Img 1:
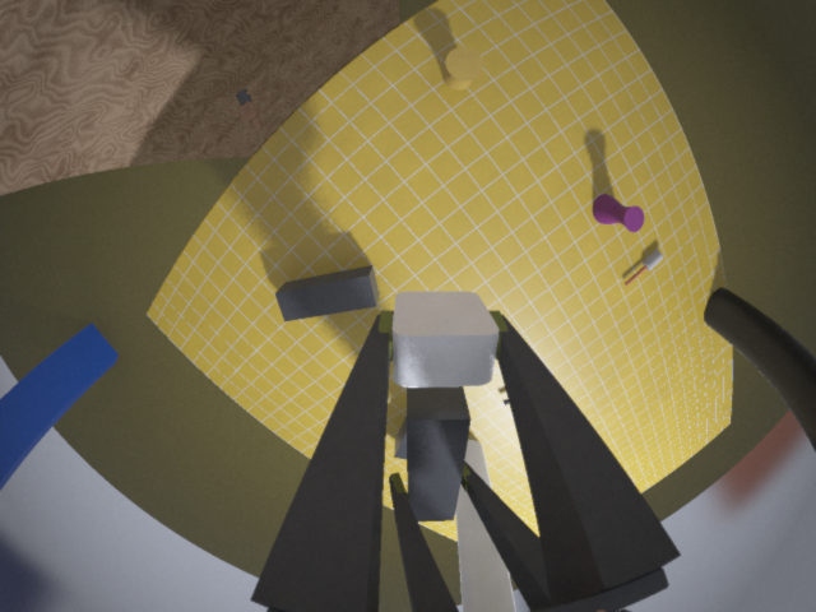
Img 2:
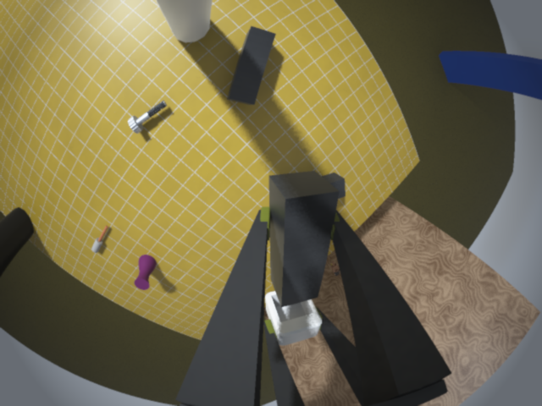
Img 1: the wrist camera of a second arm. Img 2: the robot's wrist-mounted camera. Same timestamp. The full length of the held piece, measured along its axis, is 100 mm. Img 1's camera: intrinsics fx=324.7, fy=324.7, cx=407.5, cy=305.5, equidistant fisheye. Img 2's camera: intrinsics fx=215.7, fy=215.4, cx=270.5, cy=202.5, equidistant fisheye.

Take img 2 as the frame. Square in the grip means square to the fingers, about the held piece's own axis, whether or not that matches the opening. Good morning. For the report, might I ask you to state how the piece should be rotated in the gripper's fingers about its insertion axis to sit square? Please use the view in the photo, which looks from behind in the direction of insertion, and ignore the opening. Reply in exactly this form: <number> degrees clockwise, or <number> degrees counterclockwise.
17 degrees clockwise

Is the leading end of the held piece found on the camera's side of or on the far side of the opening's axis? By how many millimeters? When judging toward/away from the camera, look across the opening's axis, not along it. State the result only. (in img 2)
camera's side, 1 mm

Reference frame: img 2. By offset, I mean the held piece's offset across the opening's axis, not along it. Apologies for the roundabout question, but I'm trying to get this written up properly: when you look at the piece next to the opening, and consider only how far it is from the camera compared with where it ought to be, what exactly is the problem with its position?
It's too close to the camera

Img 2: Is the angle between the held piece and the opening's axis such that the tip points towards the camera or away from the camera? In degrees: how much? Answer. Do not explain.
0°

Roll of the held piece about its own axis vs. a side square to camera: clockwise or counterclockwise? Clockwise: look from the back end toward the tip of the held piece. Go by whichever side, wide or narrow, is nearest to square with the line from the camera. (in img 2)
counterclockwise
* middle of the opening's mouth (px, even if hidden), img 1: (438, 353)
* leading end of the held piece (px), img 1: (436, 400)
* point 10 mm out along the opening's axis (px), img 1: (437, 370)
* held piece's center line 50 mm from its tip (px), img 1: (432, 461)
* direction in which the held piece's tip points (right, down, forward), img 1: [0.00, -0.93, -0.36]
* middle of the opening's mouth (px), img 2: (291, 304)
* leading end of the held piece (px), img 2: (293, 288)
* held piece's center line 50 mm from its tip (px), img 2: (297, 245)
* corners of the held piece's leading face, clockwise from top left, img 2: (270, 278), (303, 271), (317, 297), (281, 307)
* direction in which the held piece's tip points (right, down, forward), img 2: [0.01, 0.87, 0.50]
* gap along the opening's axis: 28 mm
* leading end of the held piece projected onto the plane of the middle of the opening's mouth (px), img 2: (291, 305)
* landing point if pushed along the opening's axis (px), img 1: (439, 355)
